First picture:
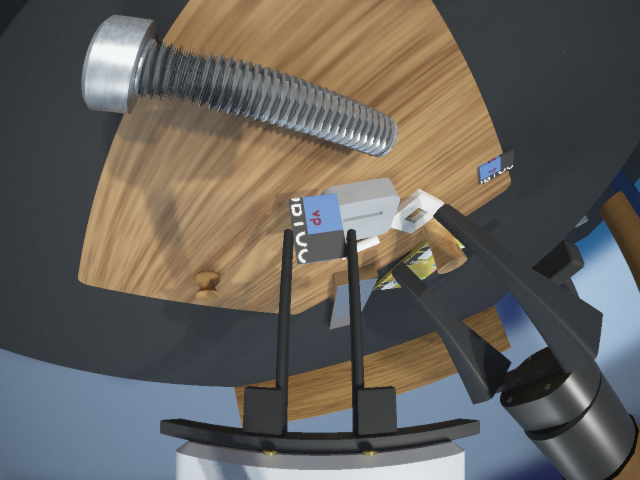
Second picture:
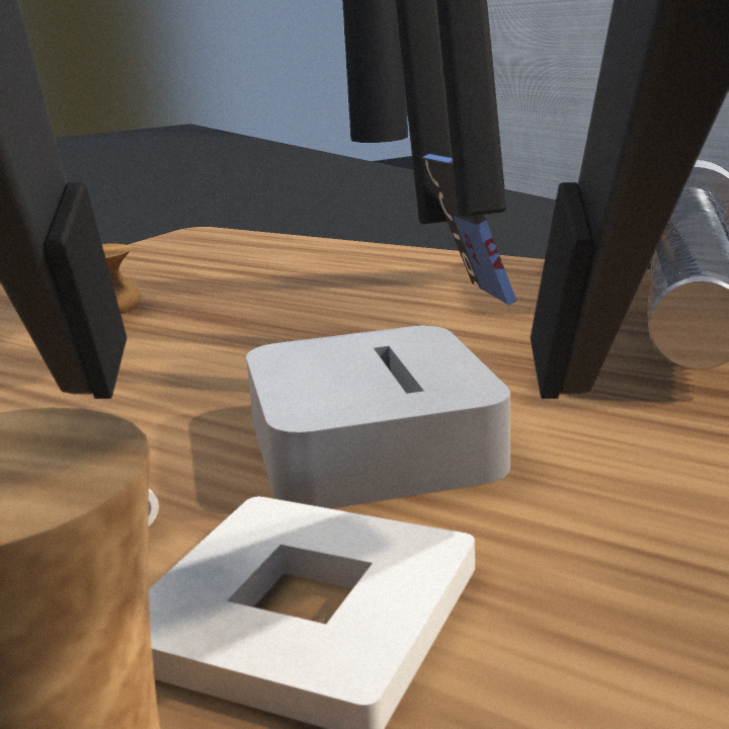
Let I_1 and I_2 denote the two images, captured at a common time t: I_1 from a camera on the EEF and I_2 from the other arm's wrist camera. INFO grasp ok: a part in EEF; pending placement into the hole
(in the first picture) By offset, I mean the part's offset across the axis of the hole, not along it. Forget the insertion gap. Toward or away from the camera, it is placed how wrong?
Too much toward the camera

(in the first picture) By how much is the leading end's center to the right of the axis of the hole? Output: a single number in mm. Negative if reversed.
-22.1

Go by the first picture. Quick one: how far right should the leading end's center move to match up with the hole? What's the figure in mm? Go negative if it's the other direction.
+22.1

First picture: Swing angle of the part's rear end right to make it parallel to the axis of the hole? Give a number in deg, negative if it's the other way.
+9

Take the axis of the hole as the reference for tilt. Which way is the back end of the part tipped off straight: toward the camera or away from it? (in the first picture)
The back end is tipped away from the camera.

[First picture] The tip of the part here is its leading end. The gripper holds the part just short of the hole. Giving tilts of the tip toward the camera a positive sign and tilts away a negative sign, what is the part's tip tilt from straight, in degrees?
+18°

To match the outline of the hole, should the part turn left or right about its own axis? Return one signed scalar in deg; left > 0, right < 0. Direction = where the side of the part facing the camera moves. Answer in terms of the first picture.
0
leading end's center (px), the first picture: [312, 196]
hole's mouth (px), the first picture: [363, 216]
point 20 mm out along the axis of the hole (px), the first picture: [374, 244]
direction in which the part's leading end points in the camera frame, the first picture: [-0.16, -0.97, 0.19]
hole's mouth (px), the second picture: [397, 368]
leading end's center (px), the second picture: [493, 292]
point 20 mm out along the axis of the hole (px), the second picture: [392, 263]
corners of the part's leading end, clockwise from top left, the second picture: [472, 284], [480, 280], [517, 301], [508, 305]
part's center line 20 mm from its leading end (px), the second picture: [461, 210]
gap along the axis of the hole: 2.6 mm
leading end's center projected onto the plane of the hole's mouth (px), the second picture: [493, 303]
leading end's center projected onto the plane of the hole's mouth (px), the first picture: [311, 192]

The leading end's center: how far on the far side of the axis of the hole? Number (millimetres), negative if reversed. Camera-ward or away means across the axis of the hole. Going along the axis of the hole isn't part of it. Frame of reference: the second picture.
+38.9

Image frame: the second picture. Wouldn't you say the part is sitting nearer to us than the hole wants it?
No
